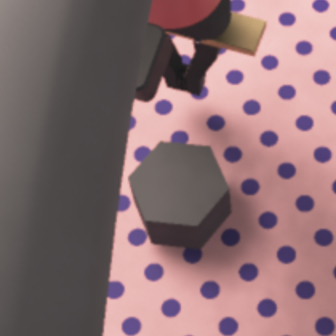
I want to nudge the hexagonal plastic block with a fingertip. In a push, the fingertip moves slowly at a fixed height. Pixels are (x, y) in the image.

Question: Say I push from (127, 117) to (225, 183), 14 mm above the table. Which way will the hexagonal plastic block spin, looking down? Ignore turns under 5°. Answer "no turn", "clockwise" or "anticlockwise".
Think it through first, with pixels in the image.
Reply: In the image, it goes mostly right.
The center of mass is at (180, 195).
The push's line passes above the center of mass.
Pushing right, above the center of mass, turns it clockwise.
Answer: clockwise
